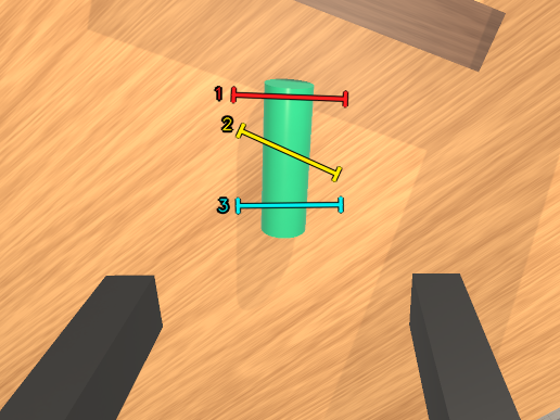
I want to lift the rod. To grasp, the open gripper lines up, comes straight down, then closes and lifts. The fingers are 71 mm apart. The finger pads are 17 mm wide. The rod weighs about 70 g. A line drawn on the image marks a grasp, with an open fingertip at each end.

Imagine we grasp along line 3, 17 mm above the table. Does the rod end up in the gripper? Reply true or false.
true
